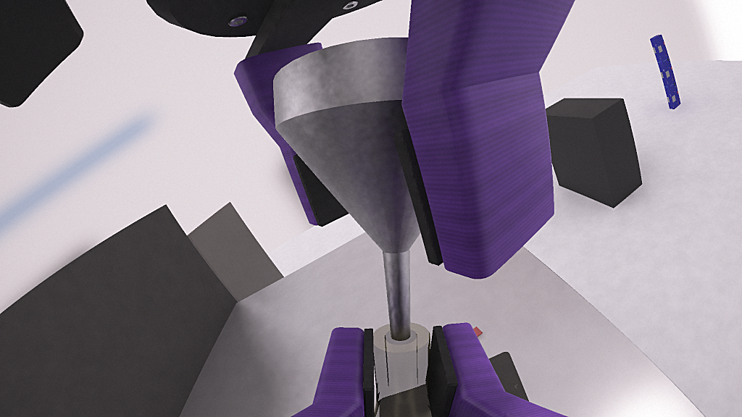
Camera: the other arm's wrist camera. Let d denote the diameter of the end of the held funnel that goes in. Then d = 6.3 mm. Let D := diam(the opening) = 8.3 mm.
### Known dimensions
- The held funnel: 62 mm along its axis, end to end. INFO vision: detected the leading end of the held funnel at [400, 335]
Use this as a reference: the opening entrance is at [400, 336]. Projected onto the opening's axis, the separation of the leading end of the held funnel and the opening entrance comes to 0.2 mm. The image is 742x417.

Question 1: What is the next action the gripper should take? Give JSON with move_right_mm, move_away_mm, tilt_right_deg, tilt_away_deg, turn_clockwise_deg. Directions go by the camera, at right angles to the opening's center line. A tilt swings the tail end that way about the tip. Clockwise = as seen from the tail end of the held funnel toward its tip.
{"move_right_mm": 0.0, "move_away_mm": 0.0, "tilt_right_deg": 0, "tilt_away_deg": 0, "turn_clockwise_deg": 0}
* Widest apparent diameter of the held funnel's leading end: 20 px
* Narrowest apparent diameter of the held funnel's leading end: 10 px
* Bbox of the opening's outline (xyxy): [384, 328, 416, 344]
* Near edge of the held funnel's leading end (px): [400, 340]
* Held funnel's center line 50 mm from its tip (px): [387, 131]
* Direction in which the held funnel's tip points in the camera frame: [0.08, 0.99, 0.14]
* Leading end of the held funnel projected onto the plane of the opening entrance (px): [400, 336]
